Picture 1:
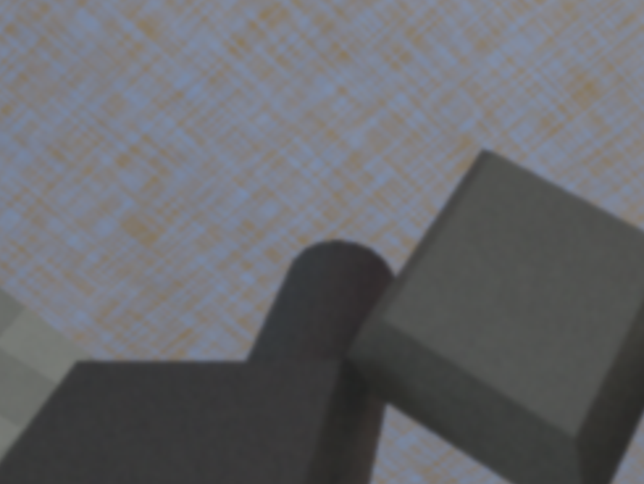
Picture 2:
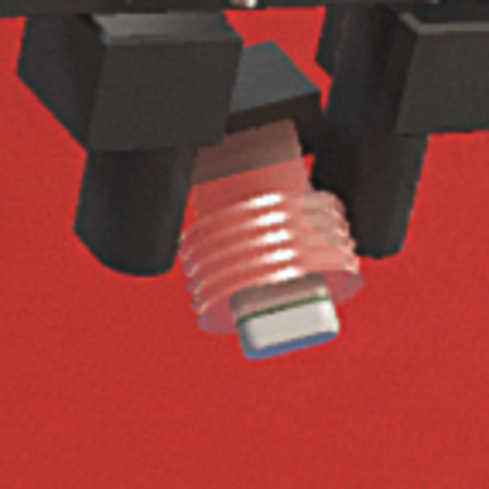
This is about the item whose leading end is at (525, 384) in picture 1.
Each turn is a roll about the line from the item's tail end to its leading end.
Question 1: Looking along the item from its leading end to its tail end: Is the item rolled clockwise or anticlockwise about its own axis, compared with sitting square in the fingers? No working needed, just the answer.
anticlockwise
